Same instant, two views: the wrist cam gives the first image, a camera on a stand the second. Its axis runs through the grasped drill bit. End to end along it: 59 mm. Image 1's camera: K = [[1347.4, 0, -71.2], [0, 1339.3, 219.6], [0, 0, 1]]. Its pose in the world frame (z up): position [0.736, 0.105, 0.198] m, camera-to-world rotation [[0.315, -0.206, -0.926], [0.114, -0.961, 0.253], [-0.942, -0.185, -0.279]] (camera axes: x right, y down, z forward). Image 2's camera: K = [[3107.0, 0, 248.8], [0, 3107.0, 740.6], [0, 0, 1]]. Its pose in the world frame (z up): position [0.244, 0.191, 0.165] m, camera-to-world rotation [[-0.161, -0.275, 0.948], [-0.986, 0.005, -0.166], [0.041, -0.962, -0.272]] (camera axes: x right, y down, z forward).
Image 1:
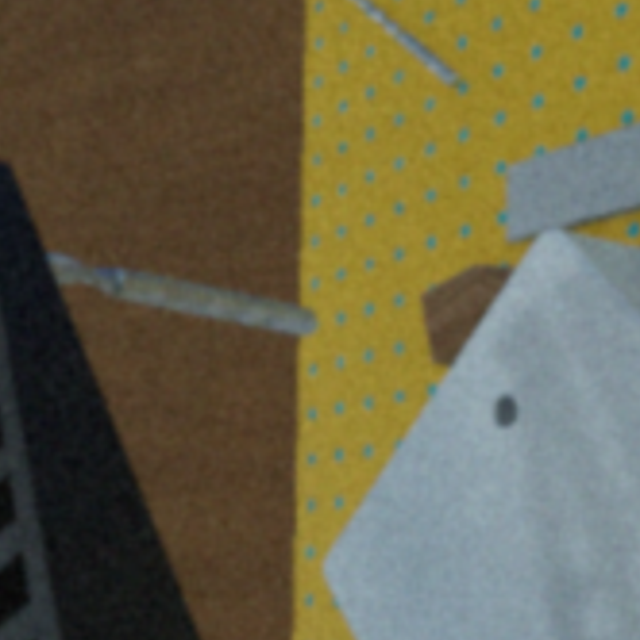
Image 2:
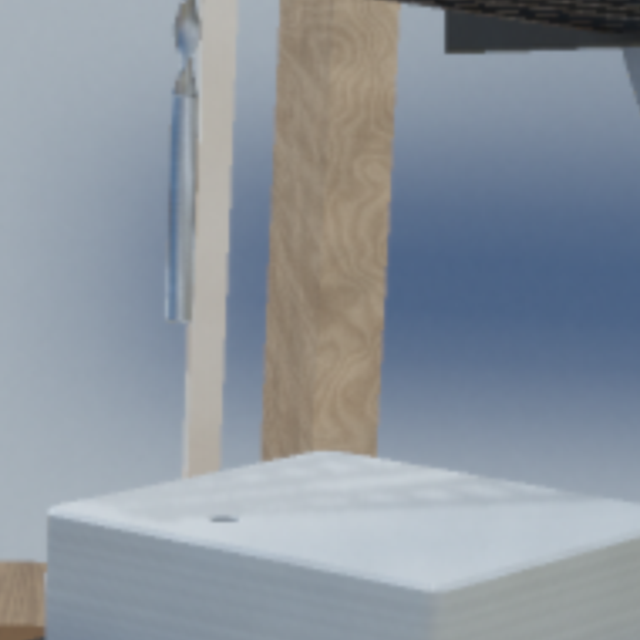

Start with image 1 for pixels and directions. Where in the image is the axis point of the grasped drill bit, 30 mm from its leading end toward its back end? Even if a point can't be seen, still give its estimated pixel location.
(83, 275)

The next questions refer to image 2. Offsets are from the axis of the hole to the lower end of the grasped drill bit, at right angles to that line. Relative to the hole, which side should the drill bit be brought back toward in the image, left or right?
Right

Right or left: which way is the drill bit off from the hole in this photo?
It's off to the left.

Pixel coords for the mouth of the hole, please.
(224, 519)

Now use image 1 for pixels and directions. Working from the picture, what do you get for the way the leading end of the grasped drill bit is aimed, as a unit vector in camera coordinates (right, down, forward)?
[0.90, 0.20, 0.39]

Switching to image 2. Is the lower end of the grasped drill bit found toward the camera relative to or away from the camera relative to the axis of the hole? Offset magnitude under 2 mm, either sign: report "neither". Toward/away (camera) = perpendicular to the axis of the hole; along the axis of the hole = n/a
toward

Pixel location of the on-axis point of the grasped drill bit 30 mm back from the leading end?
(186, 62)

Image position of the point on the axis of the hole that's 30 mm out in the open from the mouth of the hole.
(234, 271)

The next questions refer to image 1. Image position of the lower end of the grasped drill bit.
(309, 322)

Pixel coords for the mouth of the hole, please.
(504, 411)

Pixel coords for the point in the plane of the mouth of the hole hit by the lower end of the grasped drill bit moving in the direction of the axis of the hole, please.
(485, 356)

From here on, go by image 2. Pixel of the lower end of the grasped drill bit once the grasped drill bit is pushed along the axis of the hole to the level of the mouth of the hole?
(171, 524)

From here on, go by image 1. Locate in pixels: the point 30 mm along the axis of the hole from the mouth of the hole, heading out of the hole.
(278, 371)

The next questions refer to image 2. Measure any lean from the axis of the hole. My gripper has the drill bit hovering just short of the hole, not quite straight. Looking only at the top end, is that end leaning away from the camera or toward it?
Away from the camera.

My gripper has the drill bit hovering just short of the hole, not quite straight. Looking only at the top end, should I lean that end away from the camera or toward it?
Toward the camera.

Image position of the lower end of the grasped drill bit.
(178, 322)
